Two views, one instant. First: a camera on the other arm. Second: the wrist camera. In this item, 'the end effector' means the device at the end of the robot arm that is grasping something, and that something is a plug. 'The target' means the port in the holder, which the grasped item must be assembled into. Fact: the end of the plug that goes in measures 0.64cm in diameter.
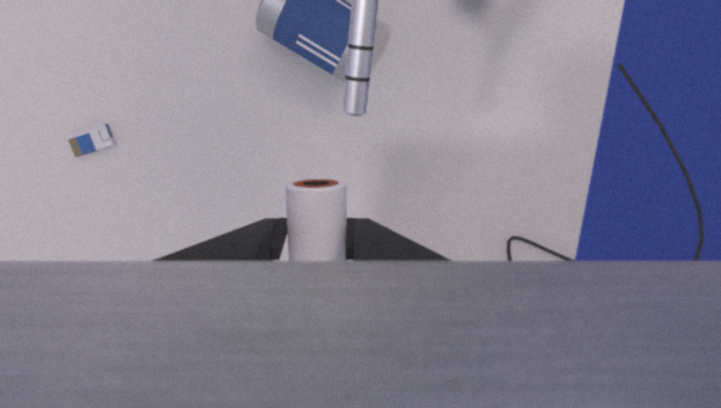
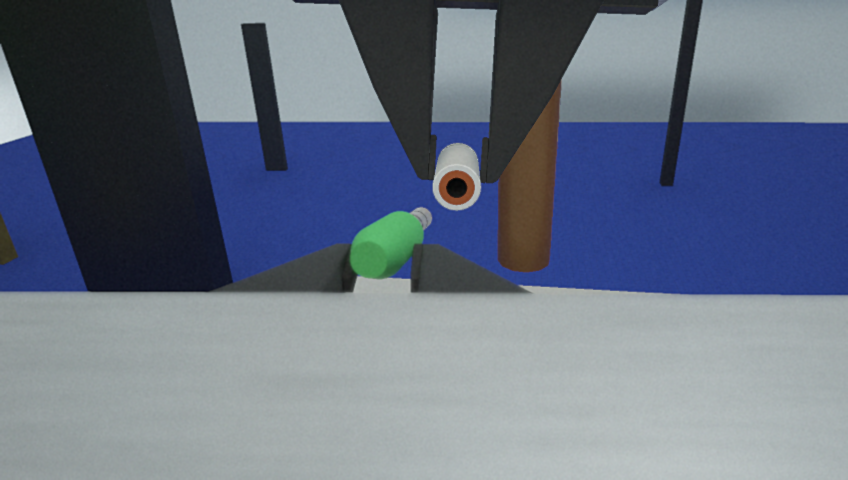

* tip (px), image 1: (353, 114)
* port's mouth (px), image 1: (315, 183)
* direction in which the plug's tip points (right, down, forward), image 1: [-0.10, 0.91, 0.40]
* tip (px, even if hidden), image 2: (422, 217)
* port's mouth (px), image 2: (456, 187)
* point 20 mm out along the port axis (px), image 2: (455, 206)
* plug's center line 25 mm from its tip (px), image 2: (405, 231)
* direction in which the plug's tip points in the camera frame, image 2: [0.17, -0.18, 0.97]
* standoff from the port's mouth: 17 mm
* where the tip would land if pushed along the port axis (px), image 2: (425, 200)
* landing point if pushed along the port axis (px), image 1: (354, 179)
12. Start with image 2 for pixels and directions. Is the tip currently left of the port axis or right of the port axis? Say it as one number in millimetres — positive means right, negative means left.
-10
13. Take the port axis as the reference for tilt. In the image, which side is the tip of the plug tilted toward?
Right
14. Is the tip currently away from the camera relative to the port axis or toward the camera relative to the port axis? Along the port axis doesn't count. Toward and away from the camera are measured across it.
away
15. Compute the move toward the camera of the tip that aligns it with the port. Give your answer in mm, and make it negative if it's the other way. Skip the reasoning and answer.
6
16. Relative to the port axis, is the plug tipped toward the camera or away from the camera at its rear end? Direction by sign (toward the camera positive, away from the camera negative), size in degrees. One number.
10
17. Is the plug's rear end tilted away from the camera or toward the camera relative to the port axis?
toward
